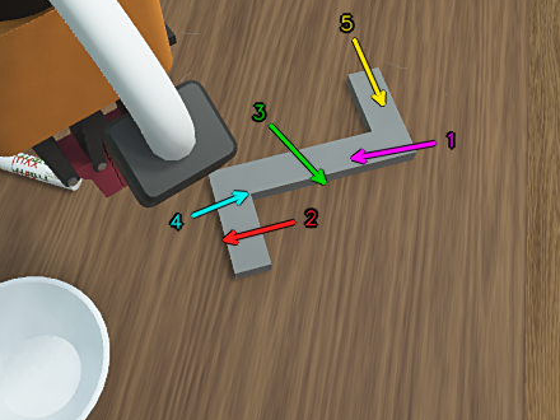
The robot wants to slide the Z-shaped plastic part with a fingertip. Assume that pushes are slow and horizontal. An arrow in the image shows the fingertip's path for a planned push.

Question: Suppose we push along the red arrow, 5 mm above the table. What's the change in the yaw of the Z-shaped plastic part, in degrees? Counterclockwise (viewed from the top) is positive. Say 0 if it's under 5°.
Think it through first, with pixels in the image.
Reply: The push goes from (293, 222) to (225, 240).
In the image, it goes mostly left.
The center of mass is at (312, 165).
The push's line passes below the center of mass.
Pushing left, below the center of mass, turns it clockwise.
Answer: -10
